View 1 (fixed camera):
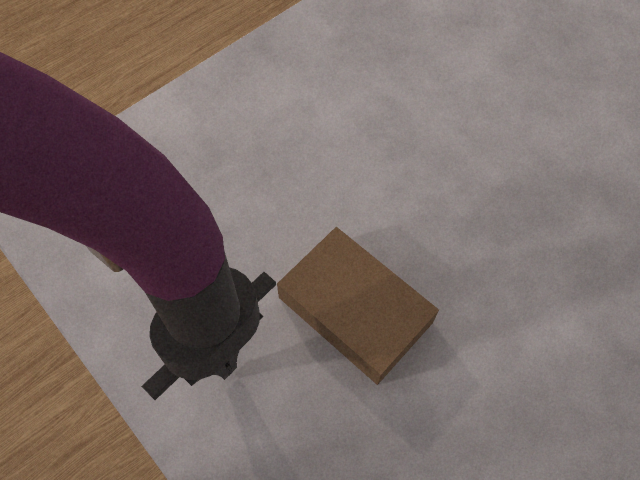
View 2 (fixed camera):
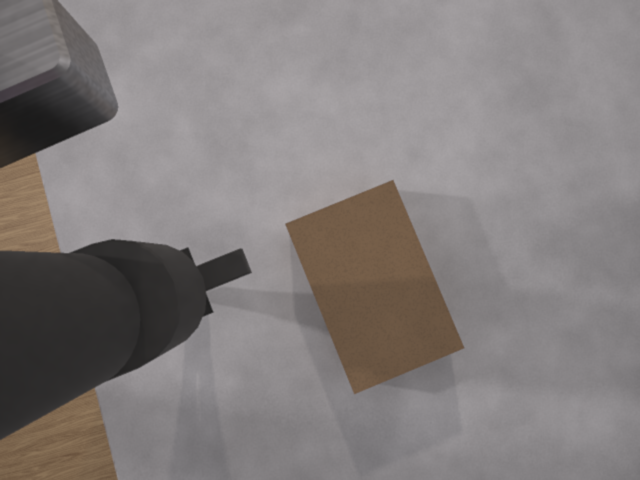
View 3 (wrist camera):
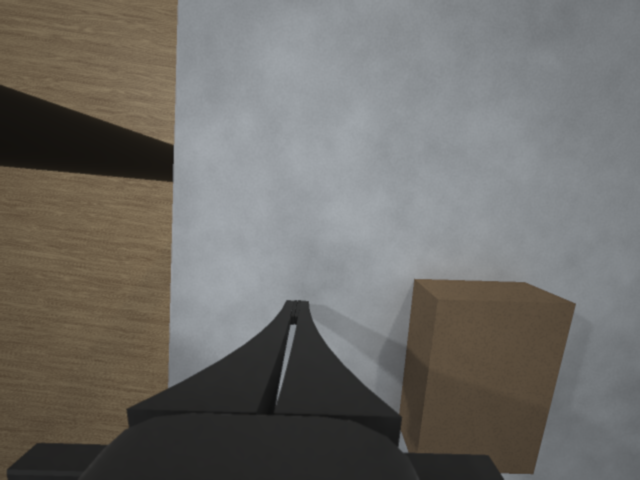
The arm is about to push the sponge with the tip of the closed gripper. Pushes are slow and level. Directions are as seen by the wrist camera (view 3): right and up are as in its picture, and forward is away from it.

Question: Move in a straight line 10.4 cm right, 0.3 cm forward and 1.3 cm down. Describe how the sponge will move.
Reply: It slides, and turns clockwise by about 35° (seen from above).

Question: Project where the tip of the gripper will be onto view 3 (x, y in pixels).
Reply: [480, 324]

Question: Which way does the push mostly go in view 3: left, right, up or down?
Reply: right

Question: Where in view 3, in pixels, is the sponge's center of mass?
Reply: [471, 373]

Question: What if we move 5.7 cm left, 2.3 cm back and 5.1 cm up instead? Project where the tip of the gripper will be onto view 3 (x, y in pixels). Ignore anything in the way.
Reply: [169, 207]

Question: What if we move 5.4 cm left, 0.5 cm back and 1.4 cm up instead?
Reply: [197, 281]
